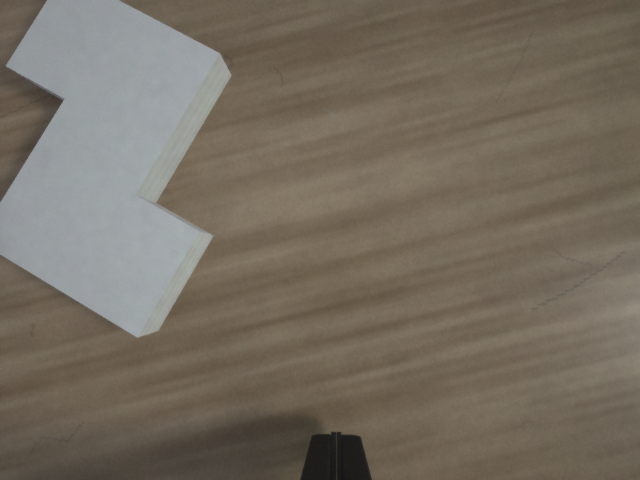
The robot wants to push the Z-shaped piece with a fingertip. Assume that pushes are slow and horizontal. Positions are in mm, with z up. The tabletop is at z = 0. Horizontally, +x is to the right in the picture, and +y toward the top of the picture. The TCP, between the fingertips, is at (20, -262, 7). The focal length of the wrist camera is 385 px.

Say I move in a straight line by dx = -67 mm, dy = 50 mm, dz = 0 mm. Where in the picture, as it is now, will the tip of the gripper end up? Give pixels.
(82, 245)

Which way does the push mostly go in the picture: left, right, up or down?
left

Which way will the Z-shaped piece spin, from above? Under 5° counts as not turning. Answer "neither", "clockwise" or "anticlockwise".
clockwise
